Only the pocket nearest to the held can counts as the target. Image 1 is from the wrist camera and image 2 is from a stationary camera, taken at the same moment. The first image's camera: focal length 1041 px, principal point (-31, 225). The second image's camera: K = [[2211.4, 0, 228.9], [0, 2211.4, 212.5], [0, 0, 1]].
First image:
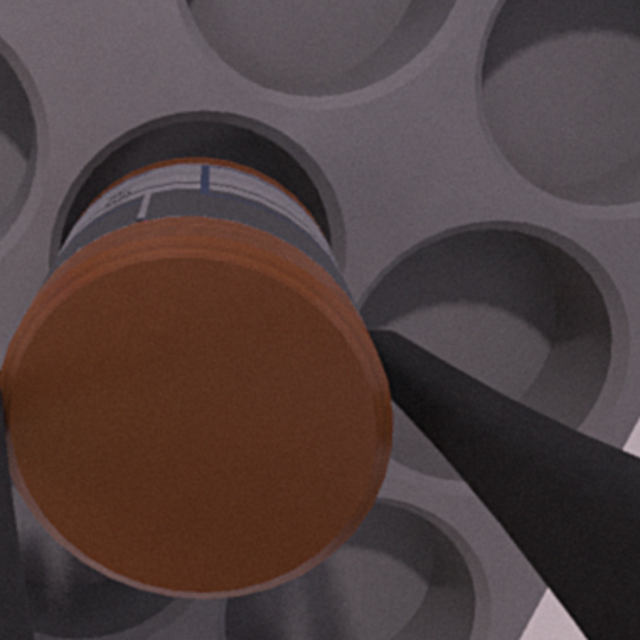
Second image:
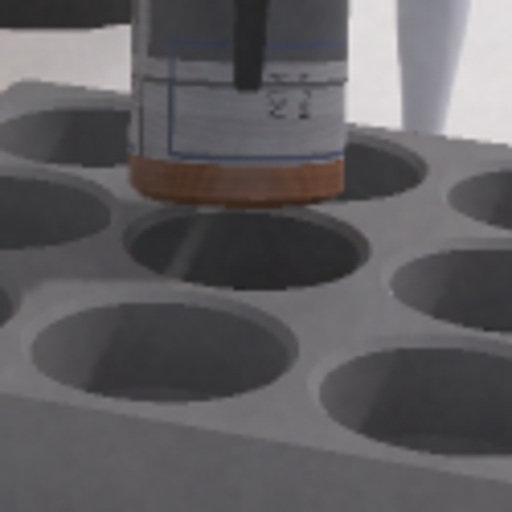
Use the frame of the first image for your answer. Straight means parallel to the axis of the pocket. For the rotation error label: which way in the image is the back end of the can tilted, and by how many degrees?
Left, 12.7°
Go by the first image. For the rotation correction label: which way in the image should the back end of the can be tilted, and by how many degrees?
Right, 12.7°
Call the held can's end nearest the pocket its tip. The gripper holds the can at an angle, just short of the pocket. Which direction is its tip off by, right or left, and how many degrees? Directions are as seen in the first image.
Right, 12.7 degrees
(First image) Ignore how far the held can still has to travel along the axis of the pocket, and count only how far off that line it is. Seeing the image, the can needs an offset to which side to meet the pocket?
The right
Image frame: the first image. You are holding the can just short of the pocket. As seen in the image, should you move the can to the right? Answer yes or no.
Yes
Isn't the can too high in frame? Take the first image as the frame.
No
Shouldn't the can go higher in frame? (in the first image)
Yes
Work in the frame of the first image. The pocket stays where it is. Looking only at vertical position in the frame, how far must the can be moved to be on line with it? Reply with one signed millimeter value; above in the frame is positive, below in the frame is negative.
+2.4 mm
